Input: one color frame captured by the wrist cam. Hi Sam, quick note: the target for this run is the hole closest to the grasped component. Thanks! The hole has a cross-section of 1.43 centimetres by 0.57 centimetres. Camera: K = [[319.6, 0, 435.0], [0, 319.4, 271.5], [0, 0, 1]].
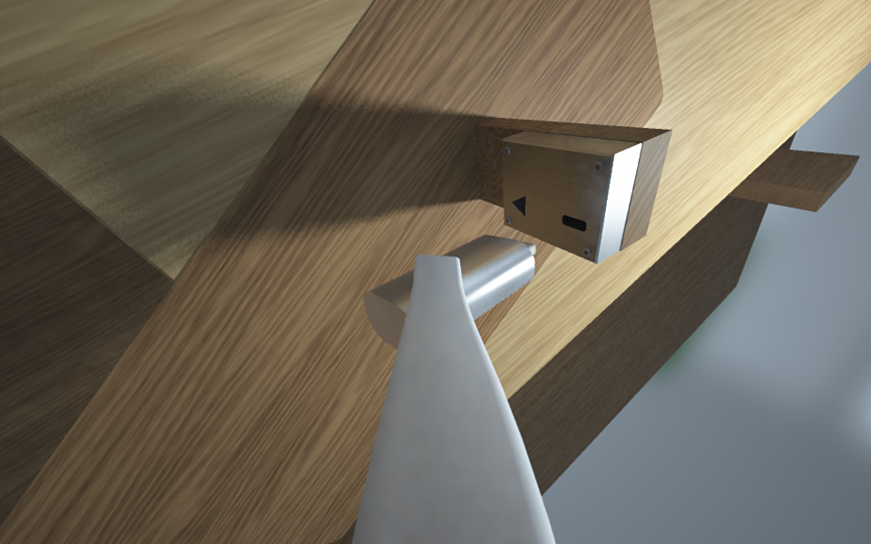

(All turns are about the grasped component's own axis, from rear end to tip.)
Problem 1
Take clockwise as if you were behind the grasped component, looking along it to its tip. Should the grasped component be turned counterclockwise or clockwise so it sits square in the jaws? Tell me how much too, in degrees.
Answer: clockwise, 17.5°

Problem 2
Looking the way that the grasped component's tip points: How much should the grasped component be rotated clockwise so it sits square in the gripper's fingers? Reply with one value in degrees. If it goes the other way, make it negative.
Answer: 17.5
